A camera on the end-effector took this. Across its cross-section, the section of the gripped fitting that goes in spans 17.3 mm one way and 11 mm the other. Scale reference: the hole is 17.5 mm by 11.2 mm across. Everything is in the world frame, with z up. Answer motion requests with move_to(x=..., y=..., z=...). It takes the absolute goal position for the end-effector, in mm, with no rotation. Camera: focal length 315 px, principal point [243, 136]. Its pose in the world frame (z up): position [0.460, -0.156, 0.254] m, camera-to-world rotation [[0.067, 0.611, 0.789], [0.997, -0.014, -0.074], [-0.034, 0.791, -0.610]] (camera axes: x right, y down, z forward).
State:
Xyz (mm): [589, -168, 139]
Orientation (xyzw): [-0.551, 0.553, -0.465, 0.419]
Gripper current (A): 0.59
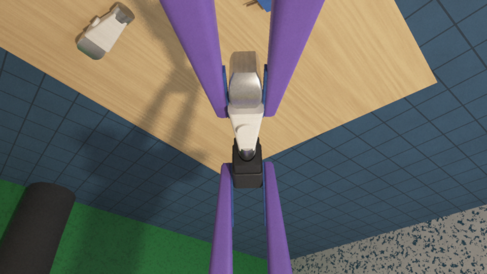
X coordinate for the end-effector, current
589 mm
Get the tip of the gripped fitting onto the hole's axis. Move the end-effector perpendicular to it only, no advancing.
move_to(x=589, y=-168, z=139)
